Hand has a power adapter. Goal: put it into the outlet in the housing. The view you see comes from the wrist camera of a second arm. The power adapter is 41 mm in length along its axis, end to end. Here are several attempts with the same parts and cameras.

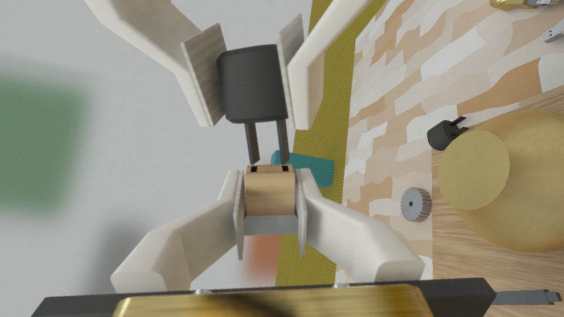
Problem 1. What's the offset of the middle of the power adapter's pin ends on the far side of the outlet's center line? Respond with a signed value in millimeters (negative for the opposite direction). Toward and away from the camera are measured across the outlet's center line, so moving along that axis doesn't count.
-4

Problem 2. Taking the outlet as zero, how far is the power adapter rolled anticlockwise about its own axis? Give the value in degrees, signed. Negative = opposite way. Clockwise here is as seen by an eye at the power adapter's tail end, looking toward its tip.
-22

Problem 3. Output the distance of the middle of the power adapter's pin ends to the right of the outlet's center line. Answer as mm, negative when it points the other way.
0

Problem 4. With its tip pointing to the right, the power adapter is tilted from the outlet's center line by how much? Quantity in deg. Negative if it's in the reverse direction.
+6
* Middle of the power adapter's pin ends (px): (270, 162)
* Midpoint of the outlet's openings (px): (269, 168)
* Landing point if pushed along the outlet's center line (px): (270, 172)

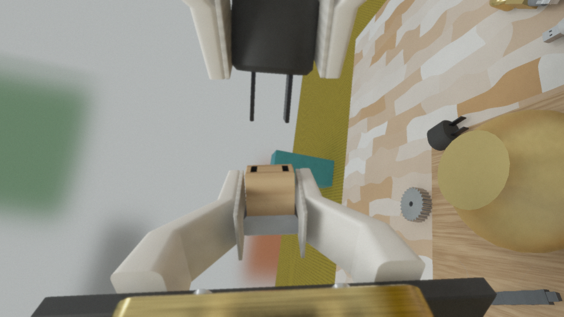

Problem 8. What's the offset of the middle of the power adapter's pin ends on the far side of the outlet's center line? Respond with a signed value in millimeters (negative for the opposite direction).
-4

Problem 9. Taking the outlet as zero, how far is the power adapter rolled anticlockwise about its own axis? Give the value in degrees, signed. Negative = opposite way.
+4

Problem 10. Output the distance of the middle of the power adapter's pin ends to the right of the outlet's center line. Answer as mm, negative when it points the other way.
0

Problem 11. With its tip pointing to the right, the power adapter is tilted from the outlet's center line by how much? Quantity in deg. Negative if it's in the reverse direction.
-5
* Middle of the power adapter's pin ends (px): (268, 120)
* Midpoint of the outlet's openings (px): (269, 168)
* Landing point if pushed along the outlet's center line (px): (270, 172)
